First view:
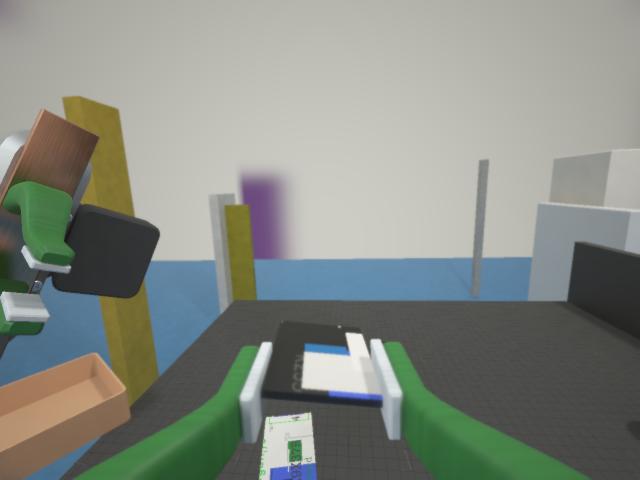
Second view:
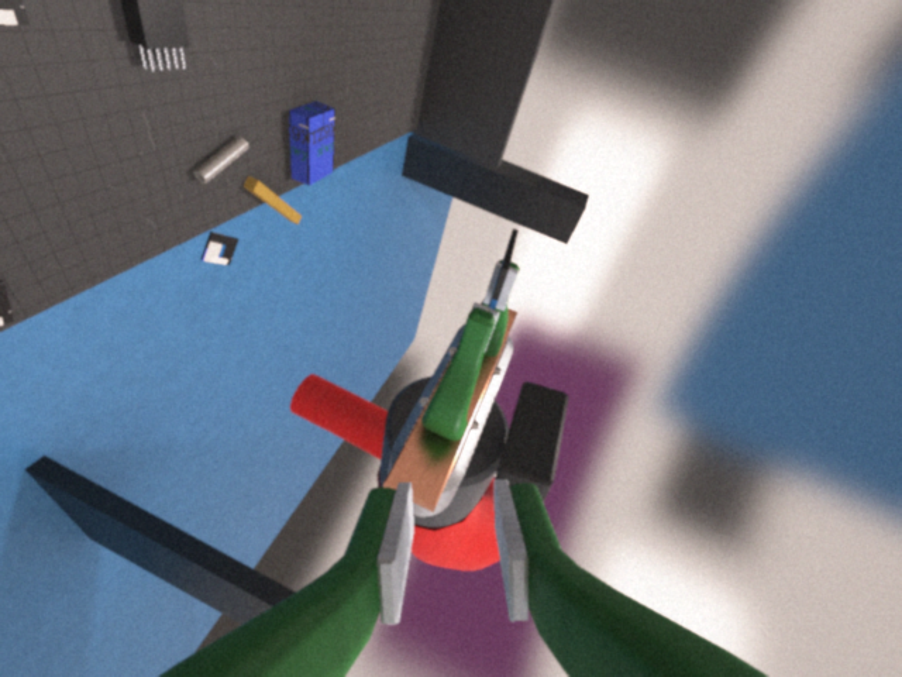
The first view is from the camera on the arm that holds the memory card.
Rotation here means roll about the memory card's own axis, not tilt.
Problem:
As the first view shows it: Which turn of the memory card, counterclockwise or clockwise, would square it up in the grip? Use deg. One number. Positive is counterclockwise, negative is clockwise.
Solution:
8
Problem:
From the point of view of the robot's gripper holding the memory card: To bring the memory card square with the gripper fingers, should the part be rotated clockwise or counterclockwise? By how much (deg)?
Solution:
8° counterclockwise
